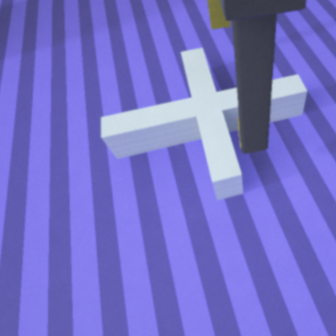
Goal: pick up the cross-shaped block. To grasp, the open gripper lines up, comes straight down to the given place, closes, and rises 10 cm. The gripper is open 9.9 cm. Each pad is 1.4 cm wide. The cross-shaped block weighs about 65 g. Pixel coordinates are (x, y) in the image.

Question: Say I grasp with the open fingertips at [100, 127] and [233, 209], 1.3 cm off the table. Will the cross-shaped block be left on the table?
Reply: No.
